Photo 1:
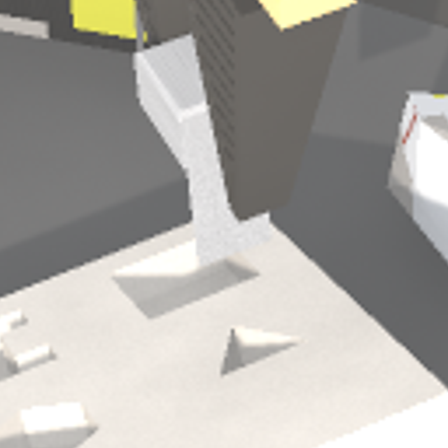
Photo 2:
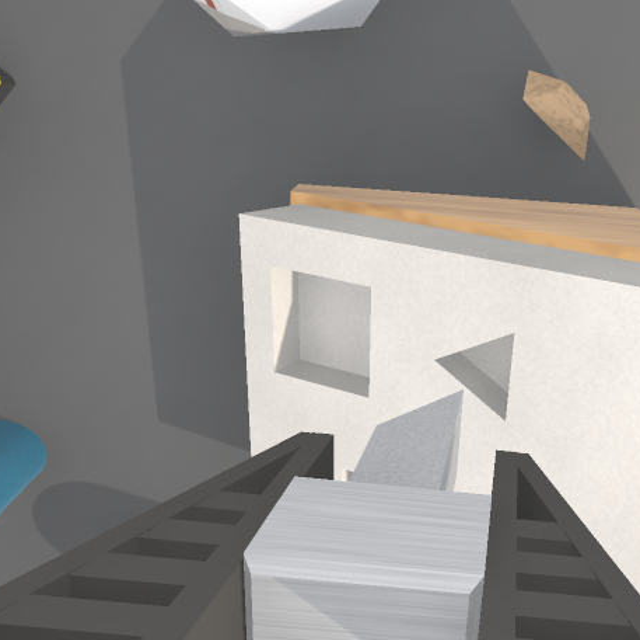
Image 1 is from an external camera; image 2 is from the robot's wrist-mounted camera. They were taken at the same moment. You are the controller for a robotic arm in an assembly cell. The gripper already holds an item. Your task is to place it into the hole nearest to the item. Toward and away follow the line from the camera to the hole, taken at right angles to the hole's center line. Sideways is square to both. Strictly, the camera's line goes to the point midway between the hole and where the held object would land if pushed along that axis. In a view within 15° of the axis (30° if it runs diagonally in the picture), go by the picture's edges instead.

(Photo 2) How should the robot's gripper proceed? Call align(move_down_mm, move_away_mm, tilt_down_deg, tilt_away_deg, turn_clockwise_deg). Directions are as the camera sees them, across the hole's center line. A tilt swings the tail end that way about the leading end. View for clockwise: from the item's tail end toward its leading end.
align(-1.1, 0.5, -14, 13, 0)
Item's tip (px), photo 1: (225, 238)
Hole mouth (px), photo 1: (253, 347)
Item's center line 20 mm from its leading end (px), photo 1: (216, 153)
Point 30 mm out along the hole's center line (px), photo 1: (214, 196)
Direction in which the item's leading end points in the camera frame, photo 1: [0.09, 0.85, 0.52]
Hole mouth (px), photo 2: (484, 371)
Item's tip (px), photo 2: (432, 430)
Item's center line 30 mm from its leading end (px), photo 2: (385, 580)
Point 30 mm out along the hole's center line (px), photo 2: (397, 452)
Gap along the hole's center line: 22.2 mm
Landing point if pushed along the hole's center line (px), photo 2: (490, 374)
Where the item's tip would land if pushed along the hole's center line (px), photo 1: (254, 350)
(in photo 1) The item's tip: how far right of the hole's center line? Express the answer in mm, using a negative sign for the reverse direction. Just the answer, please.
0.0
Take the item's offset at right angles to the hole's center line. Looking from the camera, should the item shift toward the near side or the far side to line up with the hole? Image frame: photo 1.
Far side
